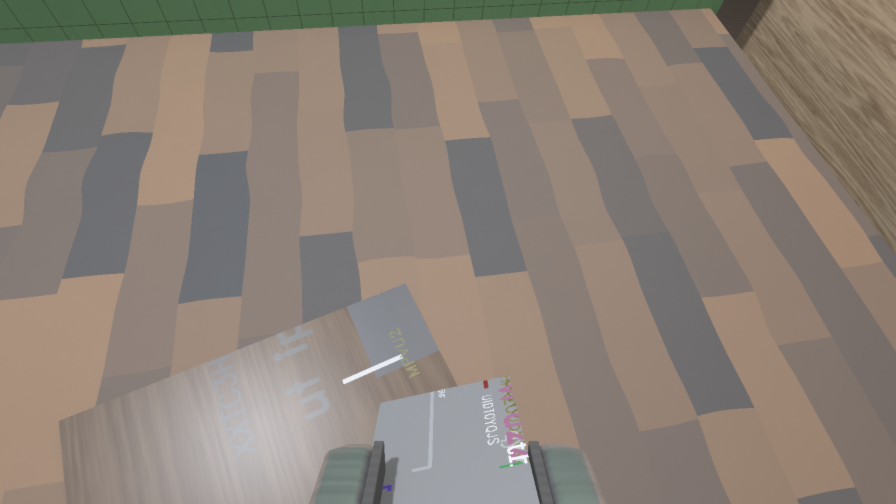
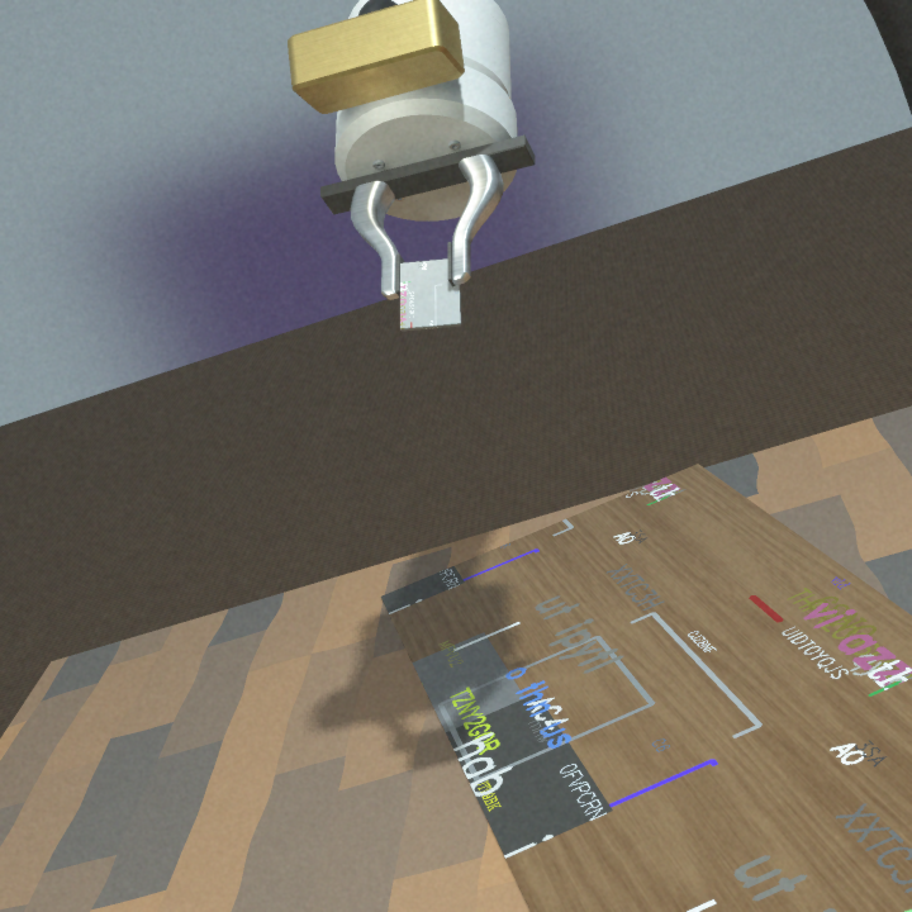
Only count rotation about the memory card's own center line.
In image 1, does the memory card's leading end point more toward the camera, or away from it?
away
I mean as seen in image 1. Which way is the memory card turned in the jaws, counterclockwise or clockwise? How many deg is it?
counterclockwise, 13.5 deg
